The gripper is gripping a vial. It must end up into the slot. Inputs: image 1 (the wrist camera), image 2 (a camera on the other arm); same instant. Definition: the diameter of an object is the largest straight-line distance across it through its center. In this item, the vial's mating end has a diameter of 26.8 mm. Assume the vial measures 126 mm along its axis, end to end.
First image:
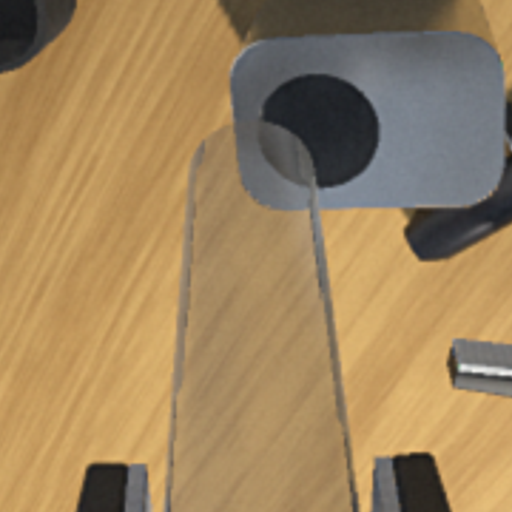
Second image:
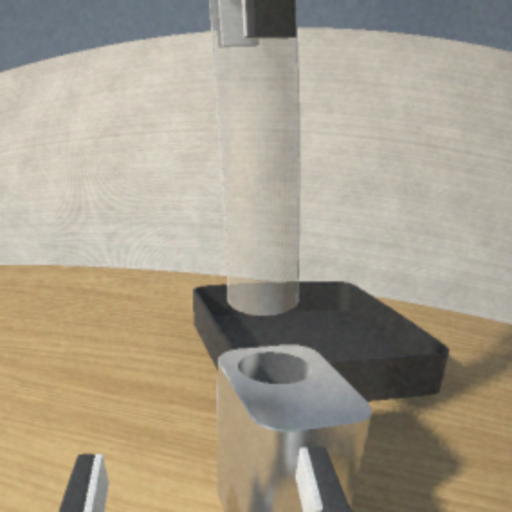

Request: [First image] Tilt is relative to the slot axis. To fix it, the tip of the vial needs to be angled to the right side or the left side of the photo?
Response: It needs to be angled to the right side.

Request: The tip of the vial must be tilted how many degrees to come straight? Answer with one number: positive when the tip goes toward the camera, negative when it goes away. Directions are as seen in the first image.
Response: -3°

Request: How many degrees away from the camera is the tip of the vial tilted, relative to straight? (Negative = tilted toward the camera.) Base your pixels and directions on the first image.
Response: -3°

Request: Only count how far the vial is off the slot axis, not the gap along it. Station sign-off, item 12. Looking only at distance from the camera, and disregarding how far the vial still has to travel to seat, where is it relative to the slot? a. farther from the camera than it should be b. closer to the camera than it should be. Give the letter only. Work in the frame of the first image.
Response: a

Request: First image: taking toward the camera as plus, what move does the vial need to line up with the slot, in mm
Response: +5 mm
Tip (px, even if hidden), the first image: (251, 175)
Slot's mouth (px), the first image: (318, 132)
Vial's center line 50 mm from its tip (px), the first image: (255, 305)
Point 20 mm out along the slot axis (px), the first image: (311, 163)
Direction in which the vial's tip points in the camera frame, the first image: [-0.02, -0.64, 0.77]
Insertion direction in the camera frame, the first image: [0.11, -0.57, 0.81]
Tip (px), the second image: (263, 301)
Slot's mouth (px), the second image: (275, 366)
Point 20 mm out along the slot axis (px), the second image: (278, 317)
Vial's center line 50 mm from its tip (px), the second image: (260, 173)
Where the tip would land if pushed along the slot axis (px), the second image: (260, 353)
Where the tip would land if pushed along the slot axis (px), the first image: (262, 140)

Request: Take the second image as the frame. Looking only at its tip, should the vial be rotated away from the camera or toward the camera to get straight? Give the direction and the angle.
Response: Toward the camera, 9°

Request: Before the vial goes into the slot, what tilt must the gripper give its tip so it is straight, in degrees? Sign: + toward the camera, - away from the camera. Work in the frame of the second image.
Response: +9°
